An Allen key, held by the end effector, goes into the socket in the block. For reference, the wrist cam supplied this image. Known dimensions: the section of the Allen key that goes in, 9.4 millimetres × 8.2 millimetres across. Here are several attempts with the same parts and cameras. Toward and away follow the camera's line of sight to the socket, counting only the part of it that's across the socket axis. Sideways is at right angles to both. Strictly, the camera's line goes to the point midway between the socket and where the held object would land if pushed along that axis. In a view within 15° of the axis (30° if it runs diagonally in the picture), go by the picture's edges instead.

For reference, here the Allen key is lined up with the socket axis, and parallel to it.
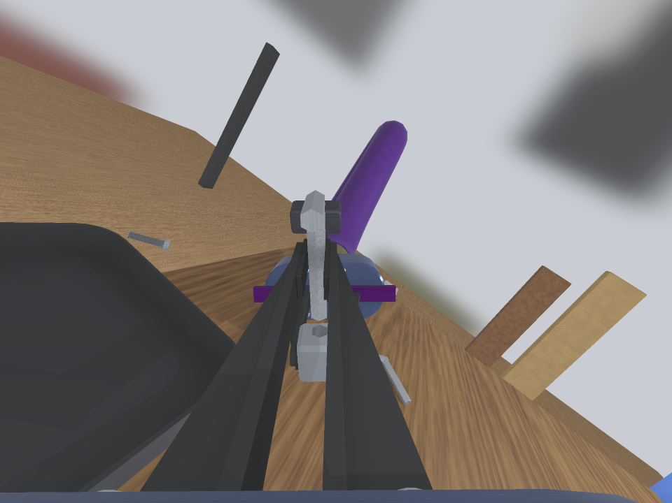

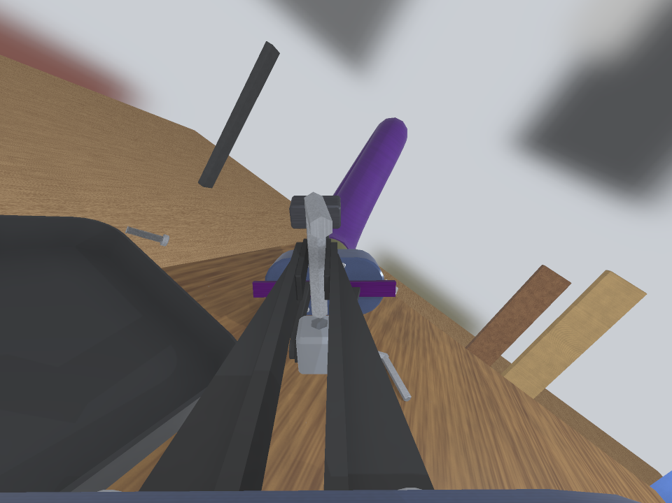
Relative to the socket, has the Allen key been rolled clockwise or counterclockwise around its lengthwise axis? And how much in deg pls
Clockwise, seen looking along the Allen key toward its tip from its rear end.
10 deg counterclockwise

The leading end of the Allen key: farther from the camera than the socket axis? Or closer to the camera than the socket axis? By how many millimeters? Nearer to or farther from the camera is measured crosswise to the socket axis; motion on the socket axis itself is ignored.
1.9 mm farther

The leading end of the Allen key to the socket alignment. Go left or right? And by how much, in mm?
0.3 mm left
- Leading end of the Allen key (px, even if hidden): x=319, y=313
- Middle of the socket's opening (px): x=319, y=323

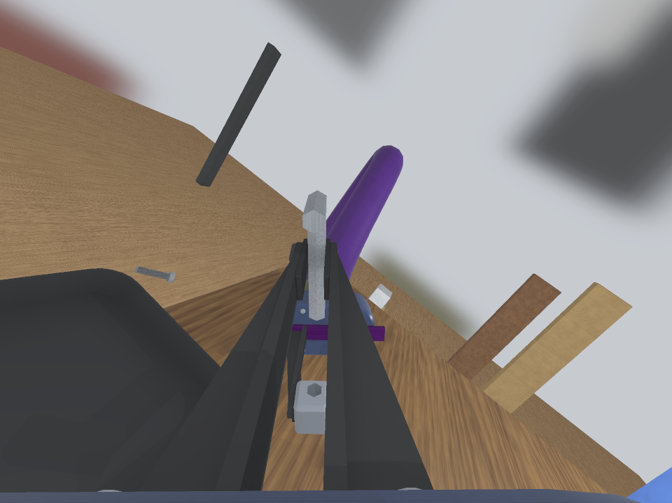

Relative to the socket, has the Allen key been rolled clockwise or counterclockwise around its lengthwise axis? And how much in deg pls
0 deg

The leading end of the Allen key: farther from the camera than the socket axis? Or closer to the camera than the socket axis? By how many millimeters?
0.1 mm farther

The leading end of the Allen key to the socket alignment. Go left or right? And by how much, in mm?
1.8 mm left
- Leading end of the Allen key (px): x=317, y=315
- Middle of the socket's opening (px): x=314, y=389

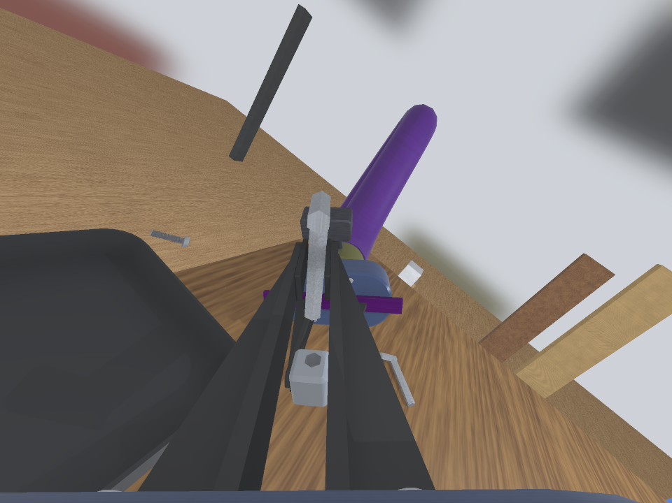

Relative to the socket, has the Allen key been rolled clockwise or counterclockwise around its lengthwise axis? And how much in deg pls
6 deg counterclockwise

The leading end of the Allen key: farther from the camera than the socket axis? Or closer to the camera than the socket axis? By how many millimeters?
5.7 mm farther

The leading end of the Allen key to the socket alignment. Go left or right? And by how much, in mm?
1.7 mm left
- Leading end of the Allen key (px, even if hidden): x=312, y=315
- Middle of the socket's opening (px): x=312, y=359

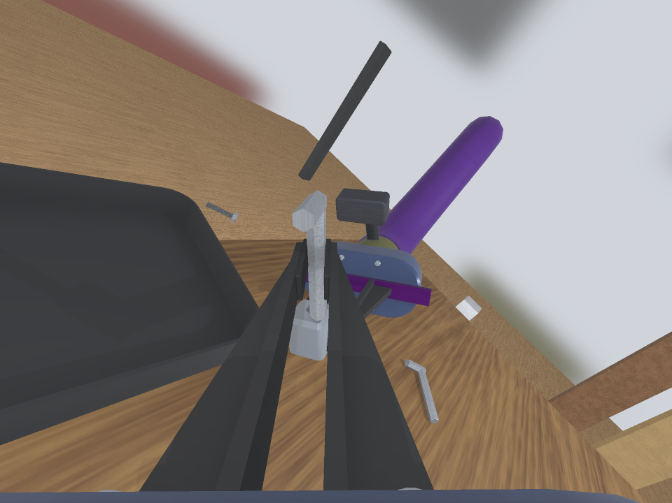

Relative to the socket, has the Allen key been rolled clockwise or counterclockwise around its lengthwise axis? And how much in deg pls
10 deg counterclockwise

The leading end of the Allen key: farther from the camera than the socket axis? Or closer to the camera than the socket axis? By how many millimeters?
7.2 mm closer

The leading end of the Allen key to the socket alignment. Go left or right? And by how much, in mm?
2.1 mm left
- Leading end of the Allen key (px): x=318, y=316
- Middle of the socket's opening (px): x=314, y=308

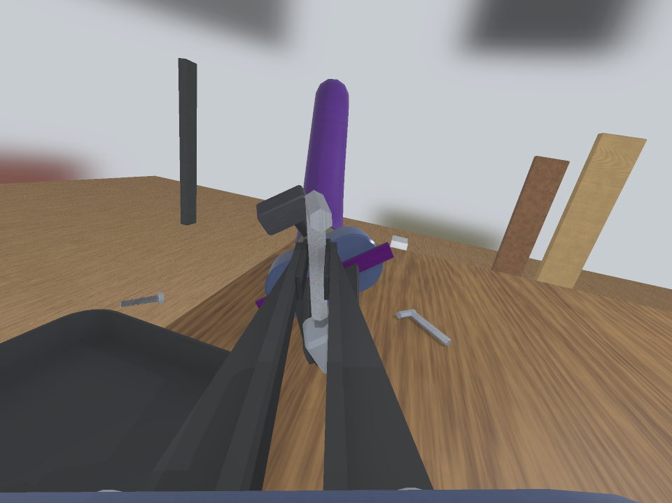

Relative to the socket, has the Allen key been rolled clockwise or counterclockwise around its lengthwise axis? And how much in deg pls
1 deg clockwise

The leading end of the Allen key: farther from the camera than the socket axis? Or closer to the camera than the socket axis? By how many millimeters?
1.7 mm farther
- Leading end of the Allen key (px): x=319, y=316
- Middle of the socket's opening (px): x=321, y=321

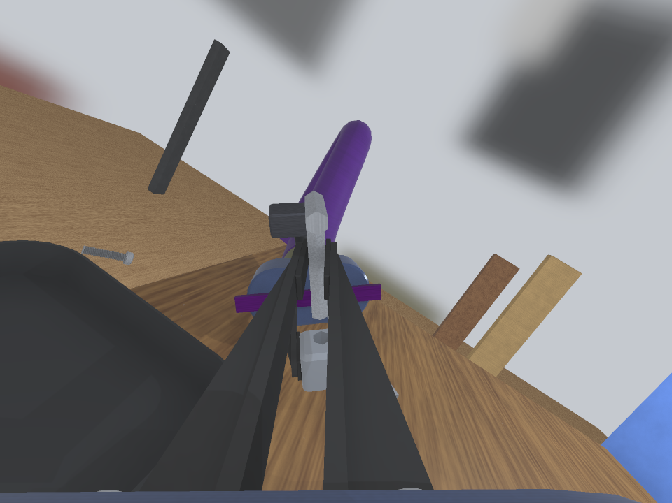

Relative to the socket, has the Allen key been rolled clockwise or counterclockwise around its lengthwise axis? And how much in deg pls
2 deg clockwise

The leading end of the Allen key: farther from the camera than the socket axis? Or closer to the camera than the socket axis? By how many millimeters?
6.6 mm farther

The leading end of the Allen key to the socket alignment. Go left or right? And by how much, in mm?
0.6 mm right
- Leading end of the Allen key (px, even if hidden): x=319, y=314
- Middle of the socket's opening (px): x=321, y=337

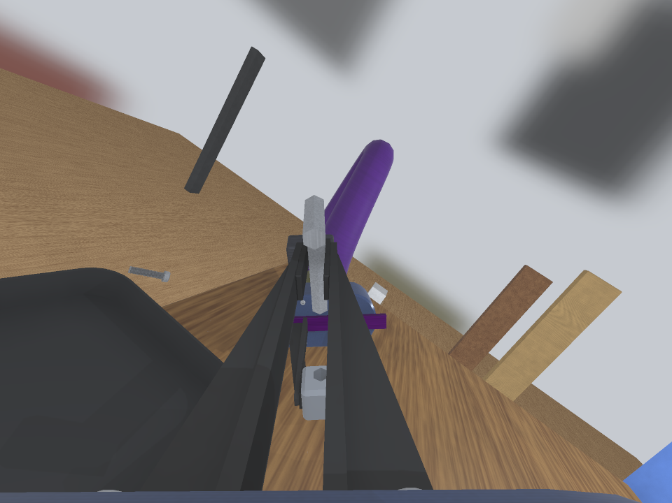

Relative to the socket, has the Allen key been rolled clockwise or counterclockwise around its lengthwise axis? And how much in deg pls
0 deg

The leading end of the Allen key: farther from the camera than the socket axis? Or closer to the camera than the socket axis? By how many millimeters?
4.2 mm farther

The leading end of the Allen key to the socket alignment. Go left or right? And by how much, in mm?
0.9 mm left
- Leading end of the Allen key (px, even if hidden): x=320, y=308
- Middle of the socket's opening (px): x=320, y=374
